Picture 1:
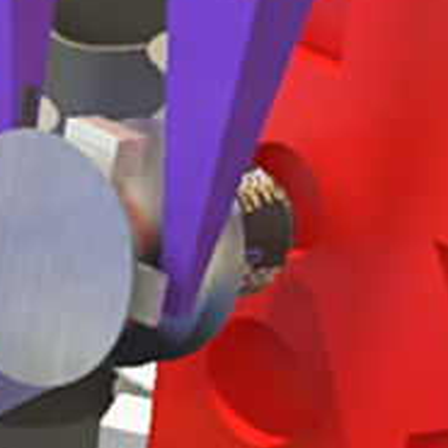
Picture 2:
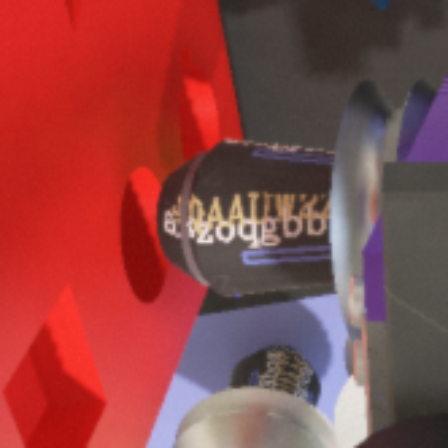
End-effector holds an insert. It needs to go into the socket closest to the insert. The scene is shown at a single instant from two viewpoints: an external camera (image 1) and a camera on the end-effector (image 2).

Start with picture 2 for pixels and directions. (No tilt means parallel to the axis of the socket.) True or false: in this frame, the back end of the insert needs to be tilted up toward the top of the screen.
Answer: True
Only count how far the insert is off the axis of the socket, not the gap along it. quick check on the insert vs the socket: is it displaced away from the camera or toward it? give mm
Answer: away from the camera, 3 mm
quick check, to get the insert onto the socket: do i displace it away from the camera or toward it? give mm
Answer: toward the camera, 3 mm
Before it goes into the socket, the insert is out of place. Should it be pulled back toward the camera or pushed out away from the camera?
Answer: Pulled back
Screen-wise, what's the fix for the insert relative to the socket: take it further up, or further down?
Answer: Take it further down on the screen.
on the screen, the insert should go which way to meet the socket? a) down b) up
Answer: a
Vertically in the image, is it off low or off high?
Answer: High
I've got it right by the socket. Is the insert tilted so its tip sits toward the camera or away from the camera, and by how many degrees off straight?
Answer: Tip away from the camera, 9.6°
